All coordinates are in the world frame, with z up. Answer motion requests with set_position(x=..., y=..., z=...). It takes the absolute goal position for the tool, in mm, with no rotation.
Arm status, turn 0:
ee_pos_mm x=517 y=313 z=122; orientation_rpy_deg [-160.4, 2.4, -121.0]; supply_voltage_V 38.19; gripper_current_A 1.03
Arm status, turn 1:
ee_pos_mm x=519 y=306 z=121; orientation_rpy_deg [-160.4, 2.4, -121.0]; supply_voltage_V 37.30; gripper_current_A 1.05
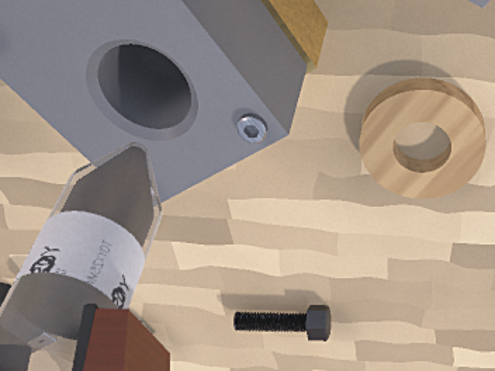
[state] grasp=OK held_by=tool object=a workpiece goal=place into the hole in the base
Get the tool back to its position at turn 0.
set_position(x=517, y=313, z=122)

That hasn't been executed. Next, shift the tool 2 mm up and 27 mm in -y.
set_position(x=519, y=279, z=123)

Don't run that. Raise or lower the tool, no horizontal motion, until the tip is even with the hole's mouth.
set_position(x=519, y=306, z=96)
